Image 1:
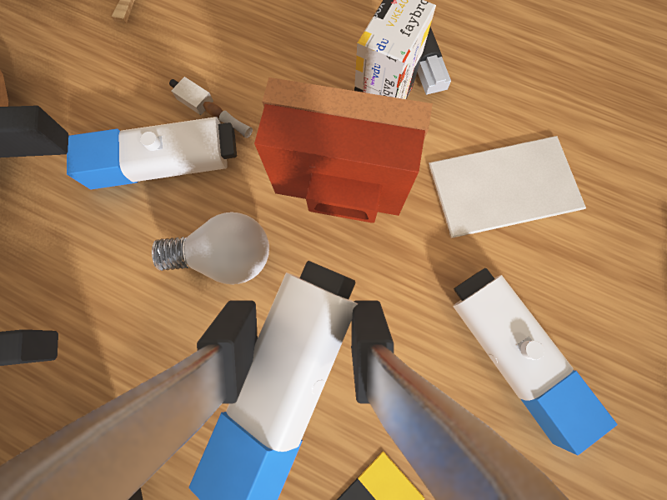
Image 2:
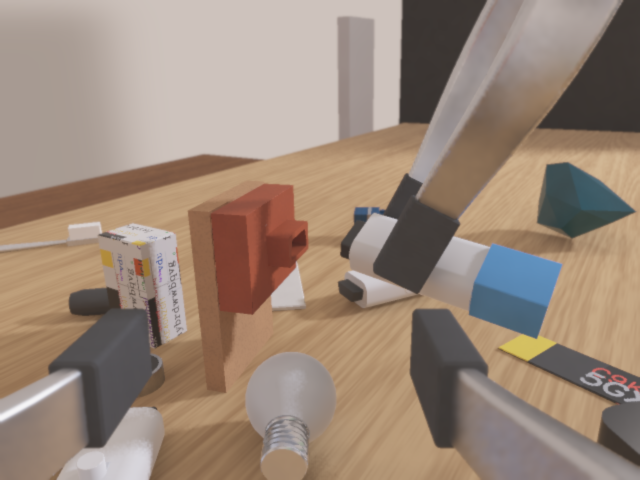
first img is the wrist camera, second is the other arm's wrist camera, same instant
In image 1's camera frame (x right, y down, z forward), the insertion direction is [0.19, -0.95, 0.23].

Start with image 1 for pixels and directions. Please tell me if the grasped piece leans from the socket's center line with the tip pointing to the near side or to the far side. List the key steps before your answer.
If it were straight, the grasped piece would be seen about 79° from end-on
It's seen about 90° from end-on
Its rear end leans 90 - 79 = 11° to the far side, so its tip points to the near side
Answer: Near side
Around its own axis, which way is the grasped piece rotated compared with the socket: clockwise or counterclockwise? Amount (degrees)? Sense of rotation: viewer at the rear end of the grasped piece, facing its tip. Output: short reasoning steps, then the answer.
Across its tip, its midline runs from (310, 261) to (351, 278)
Matched to the socket, that would run from (306, 259) to (353, 279)
So it's rolled about 26° counterclockwise
Answer: 26° counterclockwise
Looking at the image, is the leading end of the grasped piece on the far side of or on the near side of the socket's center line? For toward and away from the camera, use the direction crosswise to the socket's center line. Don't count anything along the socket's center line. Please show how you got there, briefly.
Image 1: tip at (329, 269), socket at (341, 211)
Image 2: tip at (349, 236), socket at (299, 243)
Let g be the gap along the axis, d the offset away from image 1's camera, and s the offset to the right in image 1
s ≈ 0.1 mm
In image 1 it looks 18.2 mm out along the axis: 0.94 g + 0.33 d = 18.2
In image 2 it looks -4.2 mm across the axis (down is positive): 0.96 d - 0.29 s = -4.2
Solving: g = 20.9 mm, d = -4.3 mm
Answer: Near side
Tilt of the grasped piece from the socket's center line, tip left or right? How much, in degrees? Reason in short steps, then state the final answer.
Tip at (329, 269)
50 mm back along its center line: (264, 423)
If it were straight, that would be at (294, 443)
The difference has a component of 35.3 px left
At about 3.47 px/mm, that's 35.3 / 3.47 = 10.2 mm
Its rear end leans asin(10.2 / 50) = 12° that way, so its tip points right
Answer: 12° right
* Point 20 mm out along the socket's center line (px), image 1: (329, 269)
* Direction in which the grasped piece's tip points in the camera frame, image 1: [0.39, -0.92, 0.06]
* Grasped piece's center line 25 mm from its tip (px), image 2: (409, 256)
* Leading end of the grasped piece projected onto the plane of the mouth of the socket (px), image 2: (298, 233)
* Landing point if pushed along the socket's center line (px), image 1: (342, 206)
